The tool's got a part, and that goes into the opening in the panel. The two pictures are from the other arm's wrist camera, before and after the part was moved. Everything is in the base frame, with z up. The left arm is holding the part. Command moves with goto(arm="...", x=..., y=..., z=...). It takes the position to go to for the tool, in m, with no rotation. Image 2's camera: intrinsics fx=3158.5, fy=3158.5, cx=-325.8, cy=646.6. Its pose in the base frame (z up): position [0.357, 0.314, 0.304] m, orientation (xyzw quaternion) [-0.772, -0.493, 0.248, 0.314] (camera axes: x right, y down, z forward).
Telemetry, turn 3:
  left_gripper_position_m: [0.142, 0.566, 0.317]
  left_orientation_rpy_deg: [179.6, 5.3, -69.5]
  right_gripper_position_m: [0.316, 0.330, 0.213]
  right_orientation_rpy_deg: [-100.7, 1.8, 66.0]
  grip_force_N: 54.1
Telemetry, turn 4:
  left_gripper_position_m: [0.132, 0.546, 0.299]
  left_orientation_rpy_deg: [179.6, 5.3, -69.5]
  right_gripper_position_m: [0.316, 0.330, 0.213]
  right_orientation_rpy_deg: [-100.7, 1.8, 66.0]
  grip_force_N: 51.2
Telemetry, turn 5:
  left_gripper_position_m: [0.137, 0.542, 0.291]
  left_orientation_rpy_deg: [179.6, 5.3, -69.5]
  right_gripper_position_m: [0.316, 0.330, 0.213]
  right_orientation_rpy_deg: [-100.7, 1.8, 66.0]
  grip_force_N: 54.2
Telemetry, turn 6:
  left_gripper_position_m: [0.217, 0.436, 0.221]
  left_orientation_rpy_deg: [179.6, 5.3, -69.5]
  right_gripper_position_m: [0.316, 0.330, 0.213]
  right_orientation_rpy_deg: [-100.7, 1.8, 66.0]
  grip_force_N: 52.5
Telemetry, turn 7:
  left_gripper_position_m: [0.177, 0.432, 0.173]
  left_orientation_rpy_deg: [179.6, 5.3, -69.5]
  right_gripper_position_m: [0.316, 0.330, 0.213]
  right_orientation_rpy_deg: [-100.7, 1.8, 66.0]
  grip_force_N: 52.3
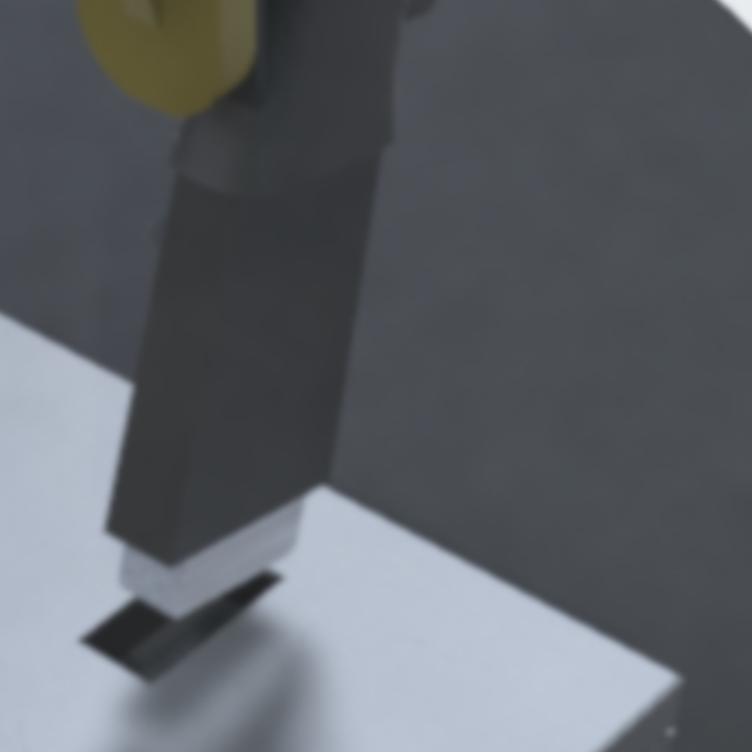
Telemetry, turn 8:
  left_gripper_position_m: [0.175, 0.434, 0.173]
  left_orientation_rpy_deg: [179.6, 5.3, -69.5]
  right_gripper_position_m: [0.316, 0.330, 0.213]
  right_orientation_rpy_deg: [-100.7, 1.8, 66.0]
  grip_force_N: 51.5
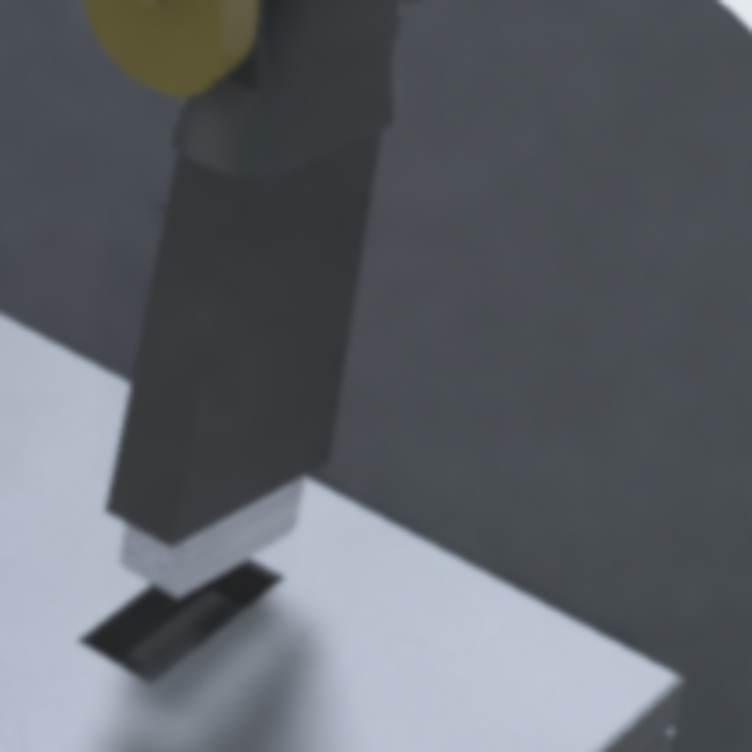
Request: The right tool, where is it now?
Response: [0.316, 0.330, 0.213]

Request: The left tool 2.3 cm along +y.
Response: goto(arm="left", x=0.175, y=0.457, z=0.173)
